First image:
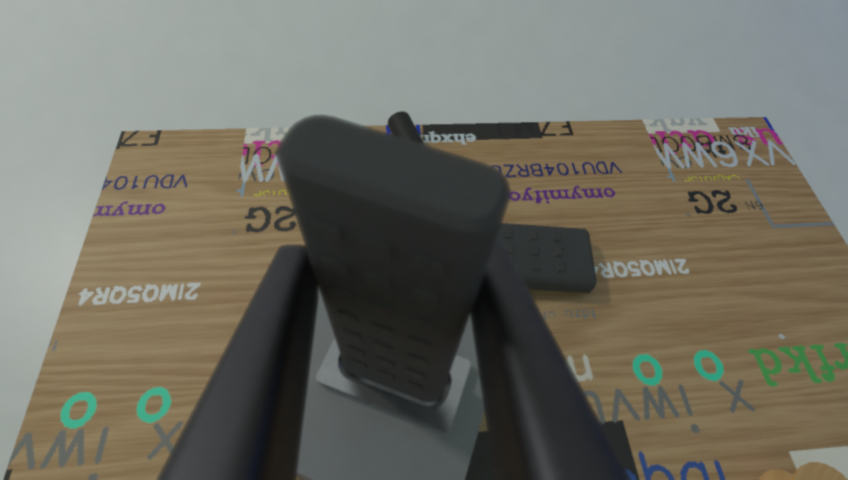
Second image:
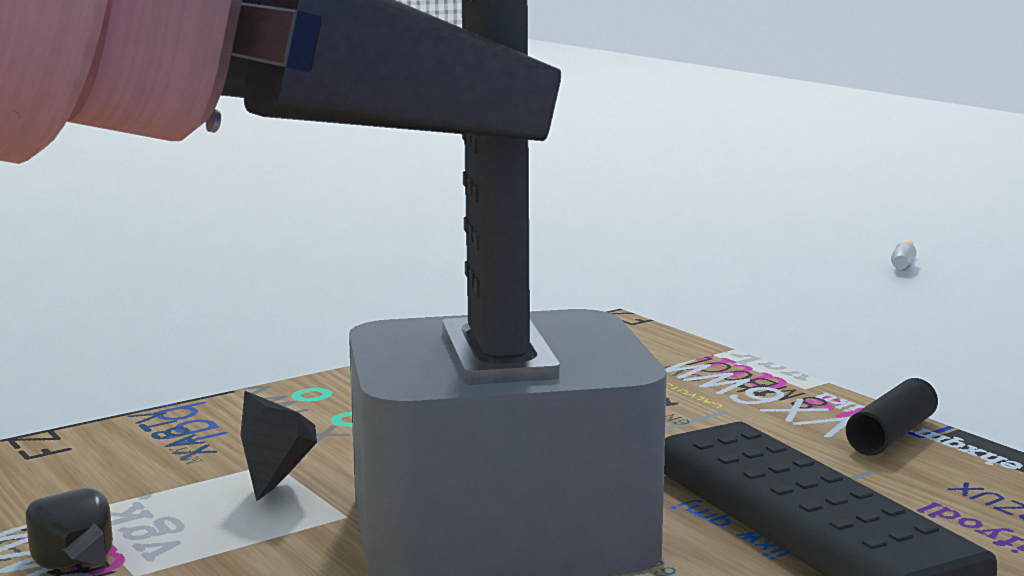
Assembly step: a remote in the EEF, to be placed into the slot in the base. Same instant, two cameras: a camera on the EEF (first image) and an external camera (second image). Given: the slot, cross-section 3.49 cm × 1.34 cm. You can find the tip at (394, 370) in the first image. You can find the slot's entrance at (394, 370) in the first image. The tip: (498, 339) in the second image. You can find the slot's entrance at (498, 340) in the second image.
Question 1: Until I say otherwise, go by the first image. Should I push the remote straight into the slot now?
Yes. It's lined up and straight, so guide it straight in.

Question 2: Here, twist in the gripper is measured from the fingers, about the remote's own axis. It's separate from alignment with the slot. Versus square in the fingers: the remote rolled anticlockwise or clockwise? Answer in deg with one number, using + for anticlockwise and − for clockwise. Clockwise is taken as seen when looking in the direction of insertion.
-22.6
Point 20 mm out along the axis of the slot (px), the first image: (394, 350)
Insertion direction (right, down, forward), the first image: [-0.05, 0.52, 0.85]
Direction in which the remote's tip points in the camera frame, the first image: [-0.05, 0.52, 0.85]
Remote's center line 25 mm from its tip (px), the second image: (496, 246)
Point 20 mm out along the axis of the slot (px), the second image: (497, 266)
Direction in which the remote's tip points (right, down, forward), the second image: [0.01, 0.96, 0.27]
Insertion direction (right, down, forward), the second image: [0.01, 0.96, 0.27]
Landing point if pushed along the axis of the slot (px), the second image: (498, 340)
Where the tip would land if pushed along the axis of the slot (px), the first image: (394, 370)
